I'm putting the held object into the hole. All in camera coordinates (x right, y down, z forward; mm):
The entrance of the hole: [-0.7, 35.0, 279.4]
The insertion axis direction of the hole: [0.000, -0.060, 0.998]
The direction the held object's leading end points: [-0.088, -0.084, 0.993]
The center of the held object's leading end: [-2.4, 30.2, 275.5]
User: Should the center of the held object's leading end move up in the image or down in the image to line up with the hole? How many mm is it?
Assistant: 5 mm down

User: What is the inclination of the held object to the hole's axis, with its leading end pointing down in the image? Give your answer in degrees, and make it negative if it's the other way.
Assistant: -1.4

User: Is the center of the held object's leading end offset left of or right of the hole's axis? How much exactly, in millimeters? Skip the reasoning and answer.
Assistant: 2 mm left

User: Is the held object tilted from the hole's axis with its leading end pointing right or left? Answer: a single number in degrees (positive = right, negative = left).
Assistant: -5.0
